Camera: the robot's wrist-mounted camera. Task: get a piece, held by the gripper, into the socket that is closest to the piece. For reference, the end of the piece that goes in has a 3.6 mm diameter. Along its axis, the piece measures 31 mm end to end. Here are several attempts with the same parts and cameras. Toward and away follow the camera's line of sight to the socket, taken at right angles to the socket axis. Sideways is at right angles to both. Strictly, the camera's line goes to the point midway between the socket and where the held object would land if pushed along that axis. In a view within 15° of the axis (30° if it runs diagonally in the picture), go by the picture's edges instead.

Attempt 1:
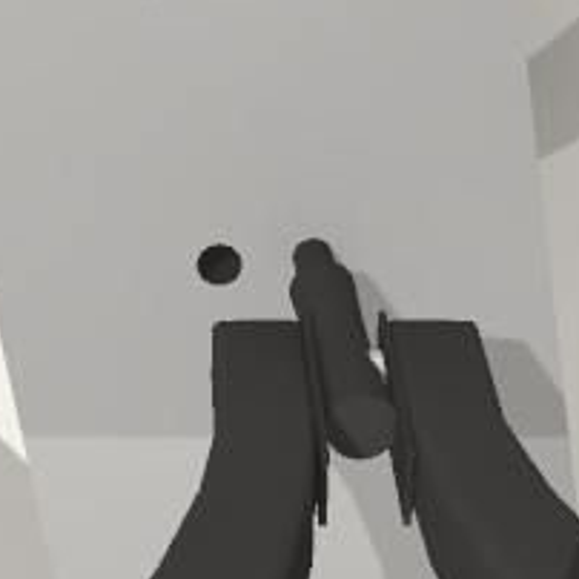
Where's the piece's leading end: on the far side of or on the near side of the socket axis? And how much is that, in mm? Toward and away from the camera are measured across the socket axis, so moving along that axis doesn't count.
0.0 mm
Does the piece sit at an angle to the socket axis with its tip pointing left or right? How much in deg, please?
3° left
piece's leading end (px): (312, 255)
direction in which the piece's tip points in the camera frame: [-0.06, -0.44, 0.89]
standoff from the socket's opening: 0.3 mm

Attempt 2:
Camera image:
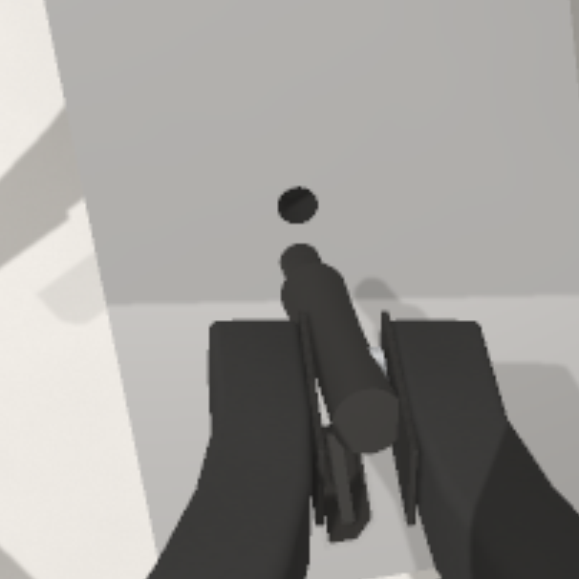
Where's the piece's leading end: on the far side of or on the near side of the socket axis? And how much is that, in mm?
6.1 mm to the near side
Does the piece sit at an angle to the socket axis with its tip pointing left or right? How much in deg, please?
4° left
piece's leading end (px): (299, 260)
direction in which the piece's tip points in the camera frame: [-0.12, -0.42, 0.90]
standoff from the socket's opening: 25.6 mm

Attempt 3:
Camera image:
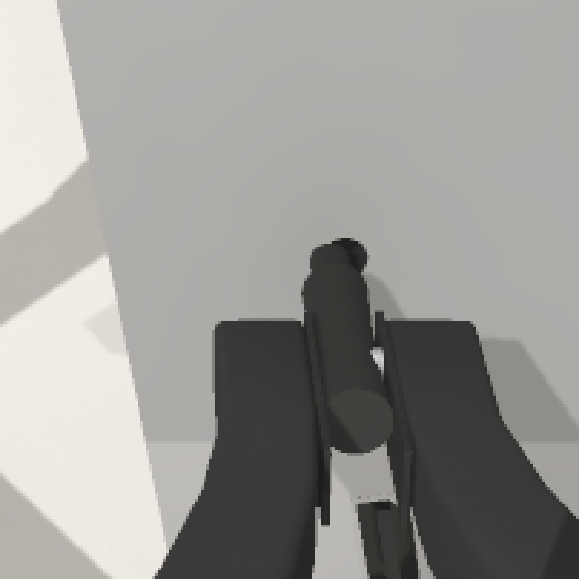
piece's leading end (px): (329, 260)
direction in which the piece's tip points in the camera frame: [0.00, -0.42, 0.91]
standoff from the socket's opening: 0.2 mm

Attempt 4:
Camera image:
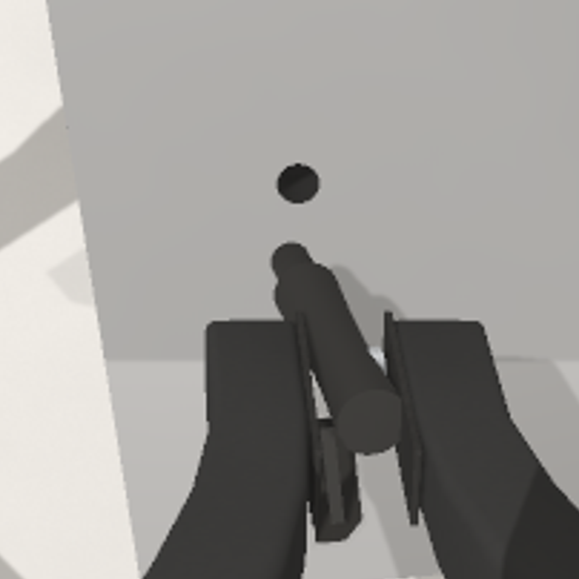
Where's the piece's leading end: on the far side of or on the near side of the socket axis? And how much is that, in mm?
1.1 mm to the far side
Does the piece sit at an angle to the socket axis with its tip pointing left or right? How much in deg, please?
9° left
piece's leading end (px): (289, 259)
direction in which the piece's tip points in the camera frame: [-0.15, -0.42, 0.89]
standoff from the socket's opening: 14.3 mm

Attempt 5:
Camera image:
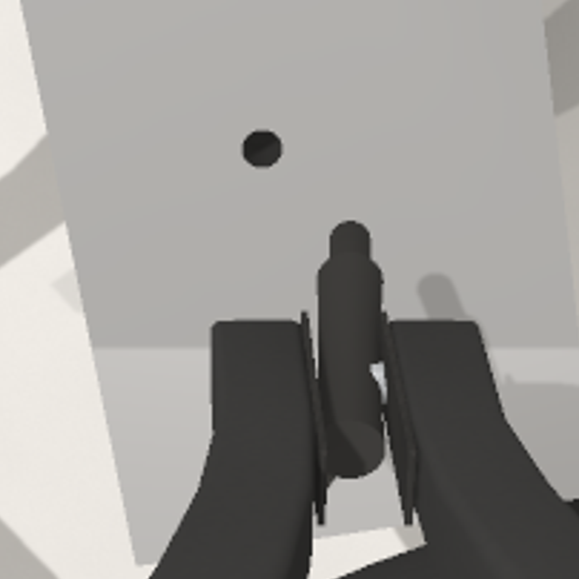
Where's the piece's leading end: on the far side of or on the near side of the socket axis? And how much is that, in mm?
0.7 mm to the near side
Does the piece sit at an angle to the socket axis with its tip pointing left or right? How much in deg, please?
6° right
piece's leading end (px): (350, 236)
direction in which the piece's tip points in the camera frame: [0.08, -0.56, 0.83]
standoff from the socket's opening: 27.9 mm

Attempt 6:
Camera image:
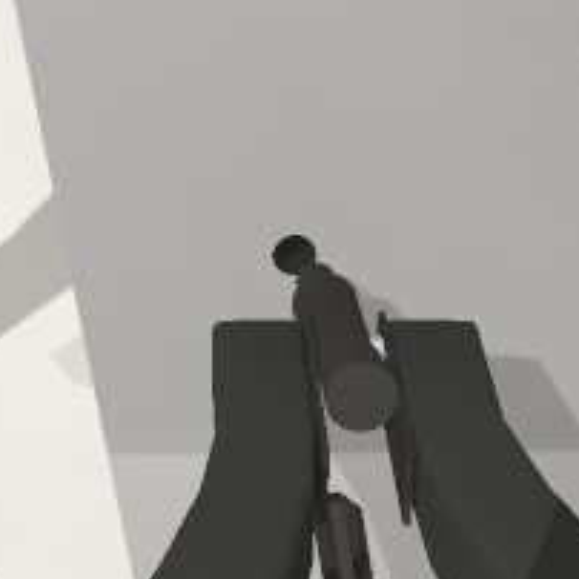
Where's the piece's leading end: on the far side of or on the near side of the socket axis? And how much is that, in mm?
0.4 mm to the near side
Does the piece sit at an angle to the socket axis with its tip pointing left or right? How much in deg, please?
3° left
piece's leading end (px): (315, 280)
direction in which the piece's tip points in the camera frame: [-0.05, -0.29, 0.95]
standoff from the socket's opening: 7.7 mm

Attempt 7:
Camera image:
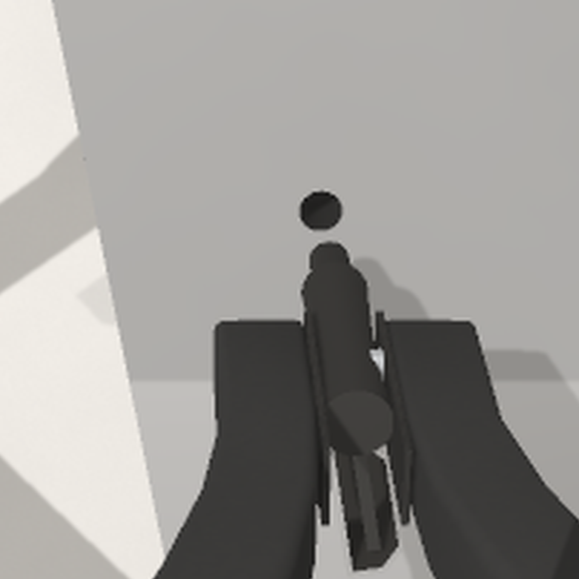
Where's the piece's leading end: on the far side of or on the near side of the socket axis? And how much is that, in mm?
0.0 mm
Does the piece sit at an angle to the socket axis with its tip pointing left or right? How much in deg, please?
0°
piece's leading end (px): (328, 258)
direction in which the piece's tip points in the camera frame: [0.00, -0.43, 0.90]
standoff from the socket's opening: 10.7 mm

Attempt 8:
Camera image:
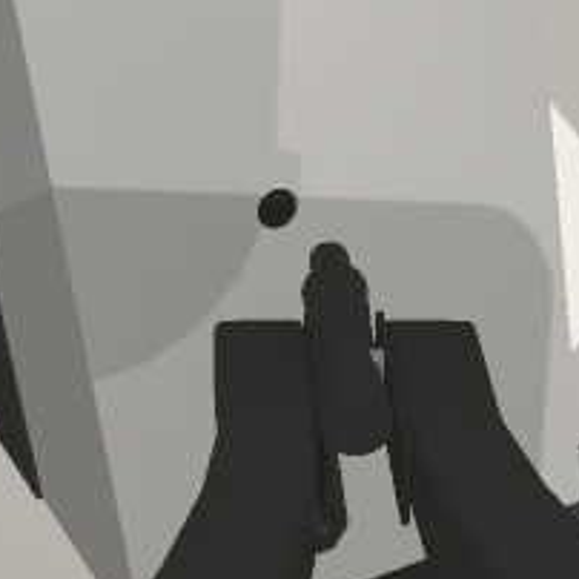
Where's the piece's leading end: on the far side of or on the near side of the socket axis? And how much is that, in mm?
0.1 mm to the near side
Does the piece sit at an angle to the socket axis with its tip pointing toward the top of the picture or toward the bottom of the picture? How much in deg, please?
15° up
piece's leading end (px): (328, 258)
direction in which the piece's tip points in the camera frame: [0.00, -0.43, 0.90]
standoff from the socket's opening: 11.7 mm
